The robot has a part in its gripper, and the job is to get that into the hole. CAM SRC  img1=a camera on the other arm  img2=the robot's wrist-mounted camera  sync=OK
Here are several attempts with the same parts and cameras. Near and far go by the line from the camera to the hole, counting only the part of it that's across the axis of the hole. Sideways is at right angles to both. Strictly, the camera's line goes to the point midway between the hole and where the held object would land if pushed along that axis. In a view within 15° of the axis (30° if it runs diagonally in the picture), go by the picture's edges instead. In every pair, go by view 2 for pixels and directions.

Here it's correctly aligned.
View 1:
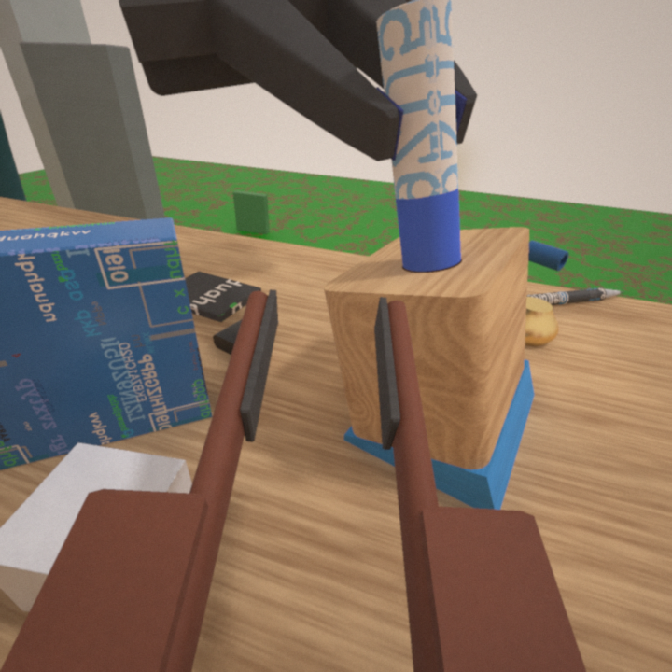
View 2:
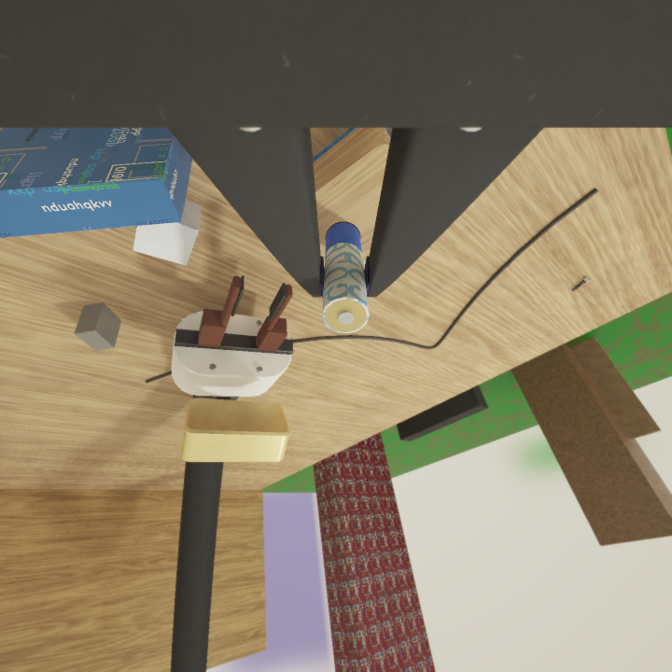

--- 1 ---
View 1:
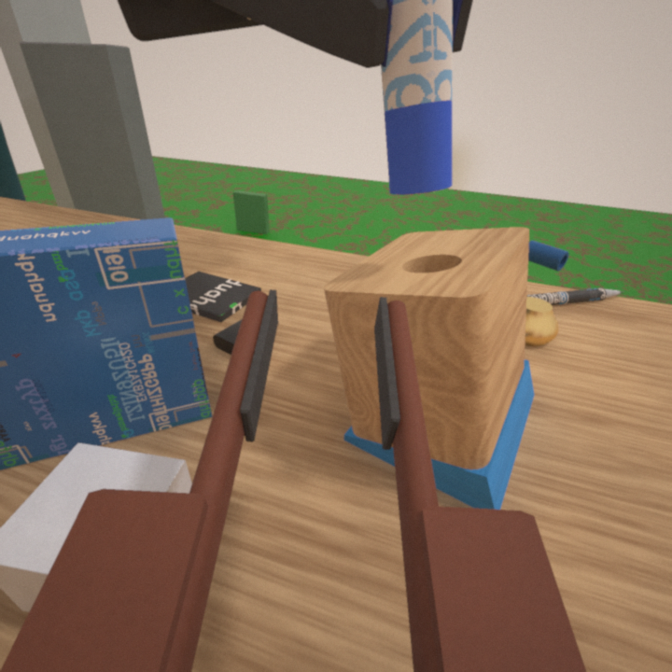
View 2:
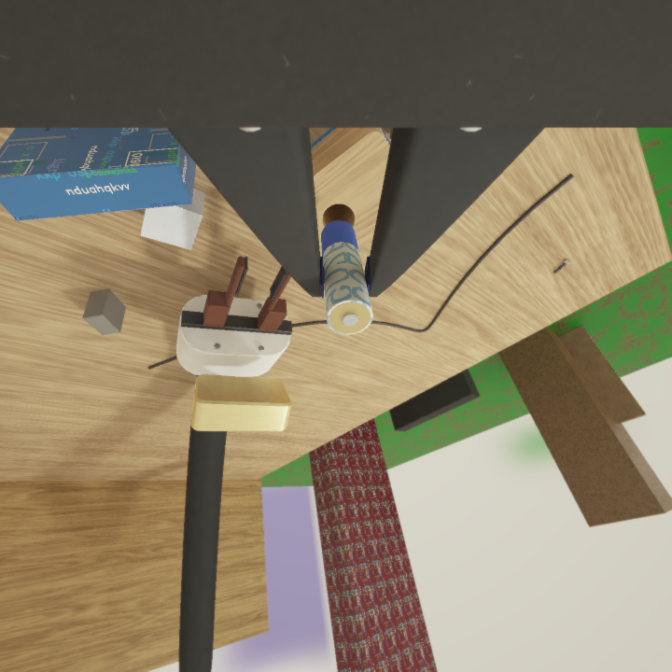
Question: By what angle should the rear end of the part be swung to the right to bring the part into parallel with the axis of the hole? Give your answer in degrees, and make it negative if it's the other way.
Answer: -2
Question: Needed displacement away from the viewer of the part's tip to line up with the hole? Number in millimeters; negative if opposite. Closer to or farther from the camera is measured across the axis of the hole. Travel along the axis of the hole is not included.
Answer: 1.4
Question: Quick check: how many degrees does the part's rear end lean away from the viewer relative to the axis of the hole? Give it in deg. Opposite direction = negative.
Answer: 1

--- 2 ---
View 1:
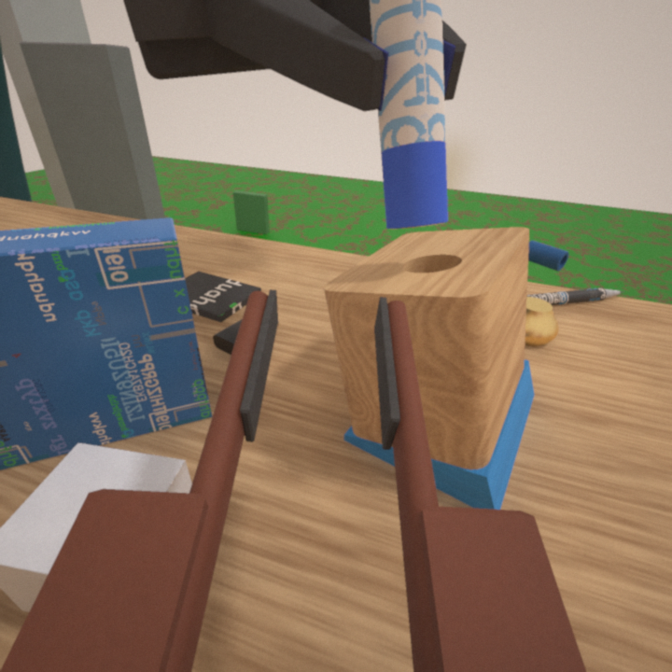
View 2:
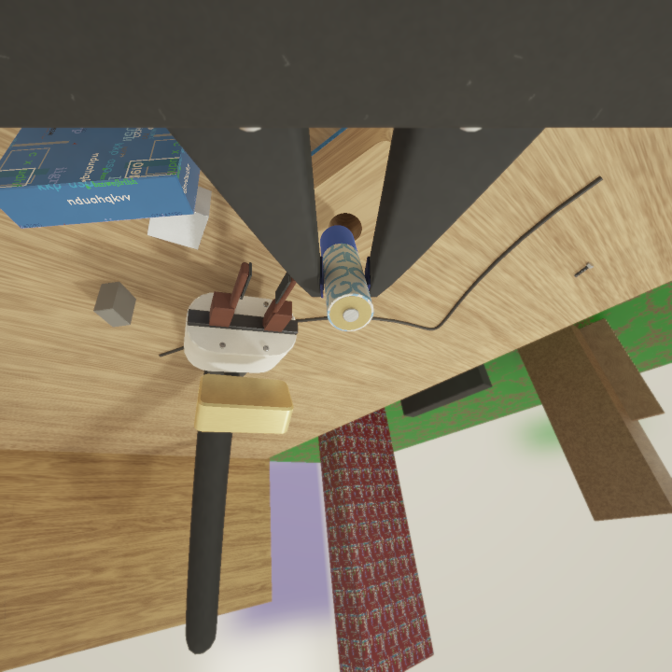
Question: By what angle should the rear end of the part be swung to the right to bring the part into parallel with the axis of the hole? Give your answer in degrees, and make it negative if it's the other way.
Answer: -6
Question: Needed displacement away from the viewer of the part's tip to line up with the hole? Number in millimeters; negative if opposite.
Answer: -0.3
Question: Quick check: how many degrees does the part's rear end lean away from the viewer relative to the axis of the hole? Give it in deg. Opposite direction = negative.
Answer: -7

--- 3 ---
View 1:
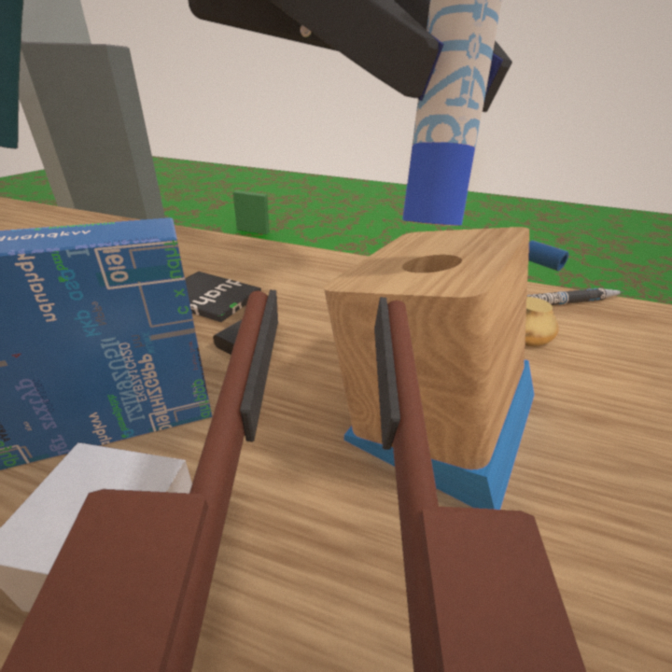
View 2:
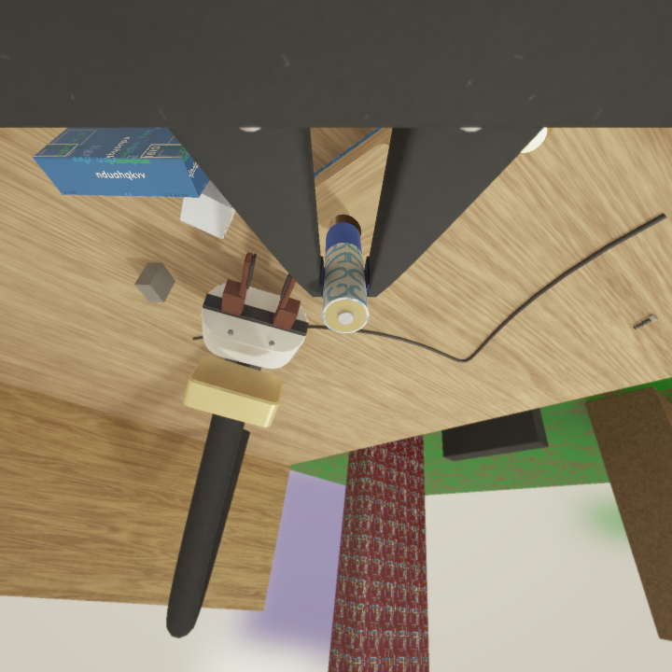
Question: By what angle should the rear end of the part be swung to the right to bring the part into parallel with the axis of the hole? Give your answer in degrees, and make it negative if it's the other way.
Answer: -14
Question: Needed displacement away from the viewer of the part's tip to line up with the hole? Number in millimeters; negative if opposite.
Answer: 2.4
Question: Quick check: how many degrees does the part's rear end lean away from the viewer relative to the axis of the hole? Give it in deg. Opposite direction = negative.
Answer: -8

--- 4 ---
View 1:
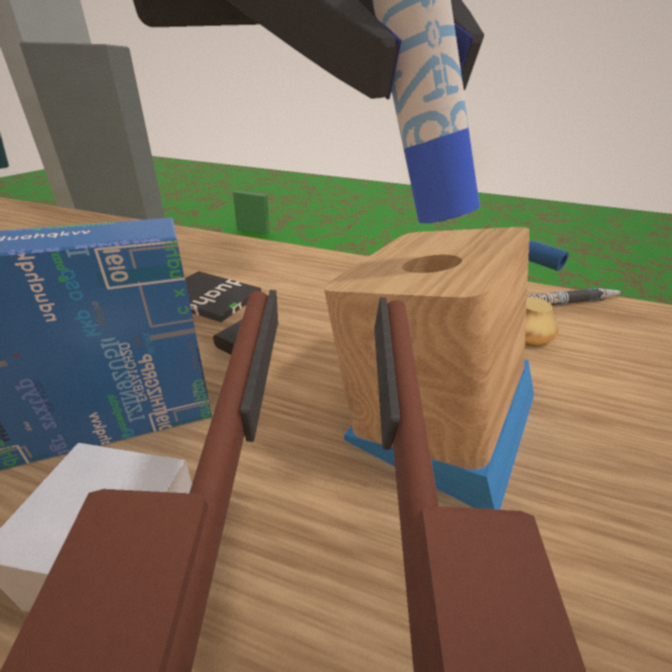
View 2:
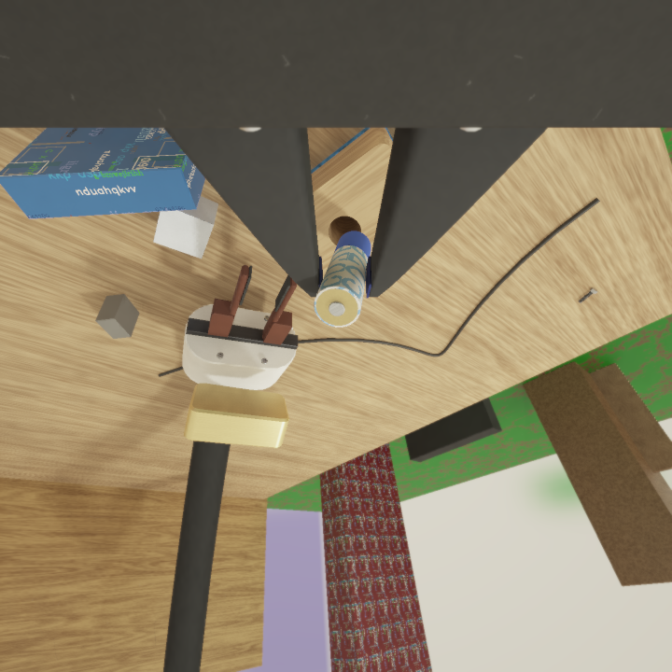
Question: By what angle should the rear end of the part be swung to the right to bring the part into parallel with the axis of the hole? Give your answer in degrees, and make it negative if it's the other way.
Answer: 5
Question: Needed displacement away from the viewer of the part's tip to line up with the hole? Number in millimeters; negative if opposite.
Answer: -2.2
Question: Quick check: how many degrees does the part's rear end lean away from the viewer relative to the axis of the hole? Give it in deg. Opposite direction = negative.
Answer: -4

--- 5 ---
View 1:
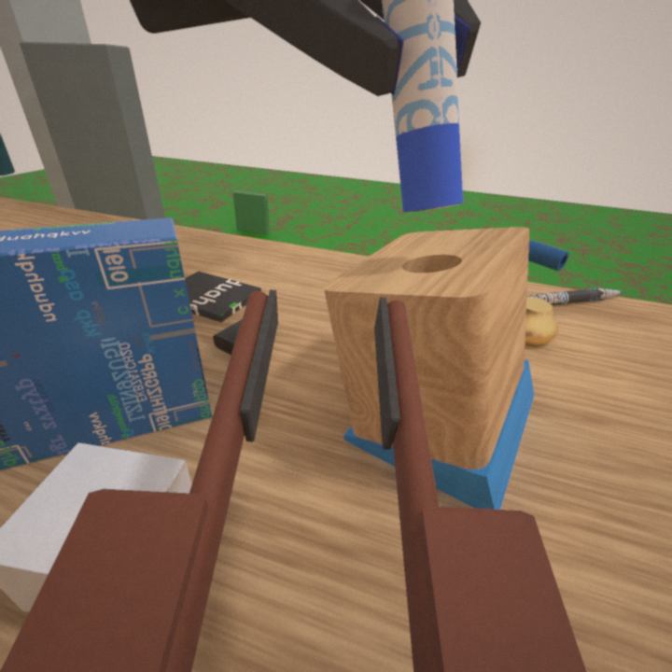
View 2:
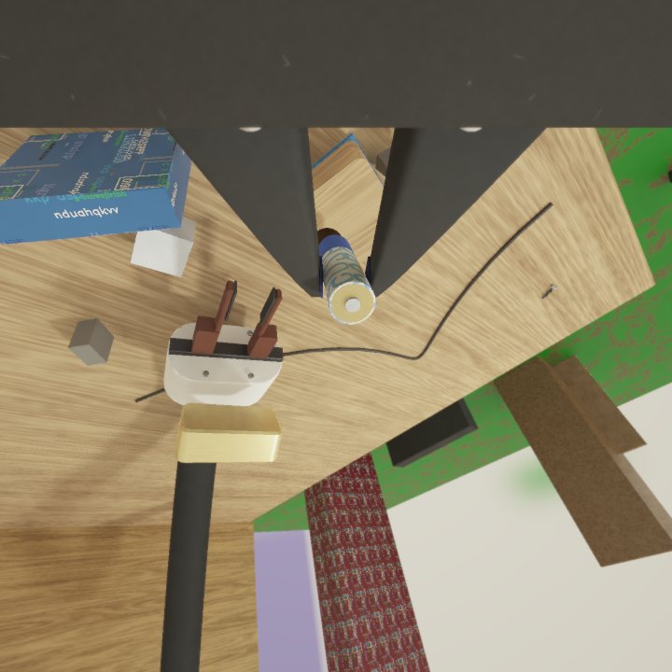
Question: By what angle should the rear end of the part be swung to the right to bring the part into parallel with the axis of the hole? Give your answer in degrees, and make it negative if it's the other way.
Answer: -4
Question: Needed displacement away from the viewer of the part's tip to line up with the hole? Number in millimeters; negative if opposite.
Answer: 2.1
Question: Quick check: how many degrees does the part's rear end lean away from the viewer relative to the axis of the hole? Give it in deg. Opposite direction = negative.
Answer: -6
